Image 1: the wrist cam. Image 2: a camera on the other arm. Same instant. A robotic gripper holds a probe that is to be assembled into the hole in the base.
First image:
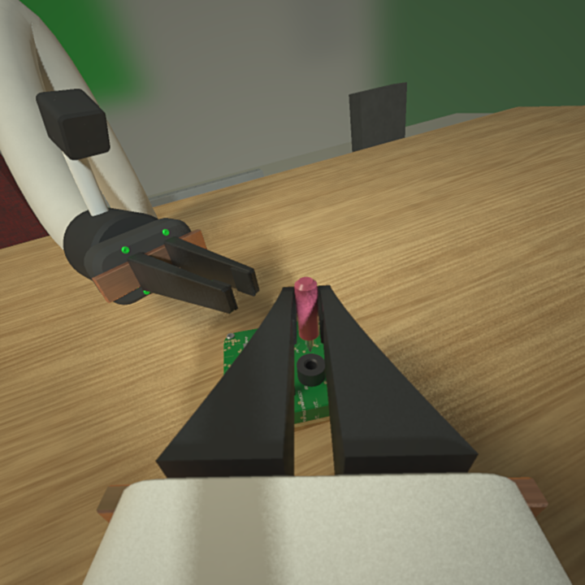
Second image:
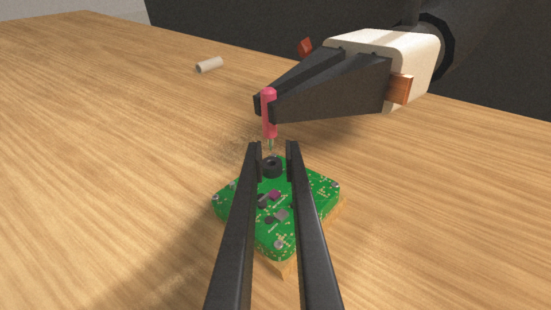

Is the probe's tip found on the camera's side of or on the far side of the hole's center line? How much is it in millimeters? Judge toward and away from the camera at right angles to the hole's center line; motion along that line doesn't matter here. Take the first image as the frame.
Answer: camera's side, 0.5 mm

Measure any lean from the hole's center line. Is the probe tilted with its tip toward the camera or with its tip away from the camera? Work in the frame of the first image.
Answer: It's tilted 2.7° with its tip away from the camera.

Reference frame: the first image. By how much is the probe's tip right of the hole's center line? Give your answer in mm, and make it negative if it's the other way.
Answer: -0.1
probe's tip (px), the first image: [310, 351]
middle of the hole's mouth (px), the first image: [311, 364]
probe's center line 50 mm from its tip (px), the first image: [305, 284]
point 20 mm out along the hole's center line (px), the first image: [310, 340]
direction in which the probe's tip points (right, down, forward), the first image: [0.08, 0.80, 0.60]
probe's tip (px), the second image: [270, 151]
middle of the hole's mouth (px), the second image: [271, 162]
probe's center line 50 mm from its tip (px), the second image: [268, 91]
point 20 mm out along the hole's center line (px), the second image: [269, 142]
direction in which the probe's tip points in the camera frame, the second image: [0.02, 0.82, 0.58]
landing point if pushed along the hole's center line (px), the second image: [272, 162]
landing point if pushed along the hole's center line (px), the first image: [310, 364]
